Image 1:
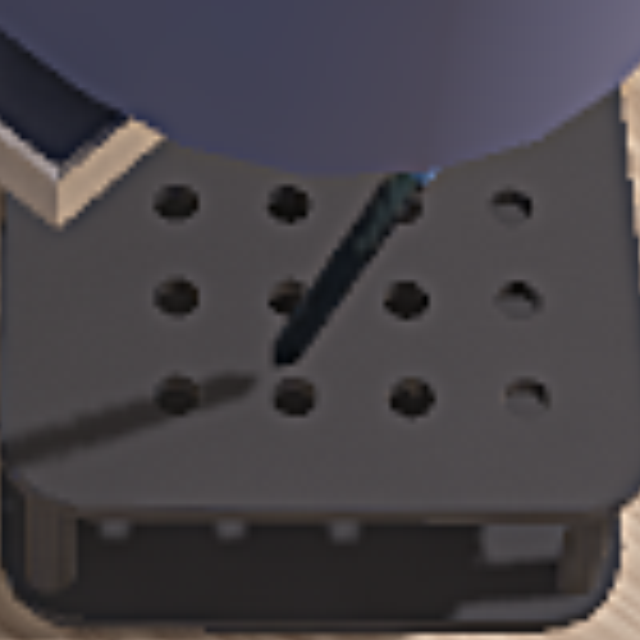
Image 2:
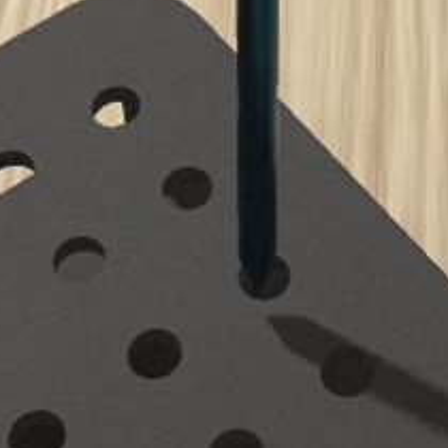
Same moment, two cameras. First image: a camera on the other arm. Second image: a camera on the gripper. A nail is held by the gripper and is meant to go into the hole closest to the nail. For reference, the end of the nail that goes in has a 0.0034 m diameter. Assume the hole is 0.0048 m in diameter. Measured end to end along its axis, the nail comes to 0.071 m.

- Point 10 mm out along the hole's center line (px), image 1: [301, 343]
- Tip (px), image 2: [257, 294]
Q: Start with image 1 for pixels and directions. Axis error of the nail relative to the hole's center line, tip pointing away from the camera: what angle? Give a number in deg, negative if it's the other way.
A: +9
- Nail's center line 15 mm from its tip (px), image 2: [257, 167]
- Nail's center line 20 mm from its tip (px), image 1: [328, 290]
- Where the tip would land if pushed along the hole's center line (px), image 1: [274, 377]
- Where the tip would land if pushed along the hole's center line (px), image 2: [257, 306]
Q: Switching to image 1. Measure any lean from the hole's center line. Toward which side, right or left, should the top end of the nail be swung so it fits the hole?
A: left
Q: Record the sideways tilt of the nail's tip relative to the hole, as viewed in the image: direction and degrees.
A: Left, 12°
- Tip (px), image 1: [275, 366]
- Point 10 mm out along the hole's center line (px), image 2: [261, 218]
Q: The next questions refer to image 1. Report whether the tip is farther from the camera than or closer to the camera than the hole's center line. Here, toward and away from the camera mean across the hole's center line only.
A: Farther
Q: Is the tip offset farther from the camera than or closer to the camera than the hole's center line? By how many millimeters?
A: 2 mm farther
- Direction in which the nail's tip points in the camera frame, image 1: [-0.25, 0.42, 0.87]
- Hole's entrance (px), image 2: [264, 276]
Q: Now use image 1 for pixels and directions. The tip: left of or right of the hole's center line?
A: Left
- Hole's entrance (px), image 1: [294, 396]
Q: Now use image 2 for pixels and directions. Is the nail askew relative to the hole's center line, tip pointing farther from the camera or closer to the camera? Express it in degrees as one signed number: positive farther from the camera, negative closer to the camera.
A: -15
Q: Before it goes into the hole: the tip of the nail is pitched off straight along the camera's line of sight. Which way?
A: Toward the lens
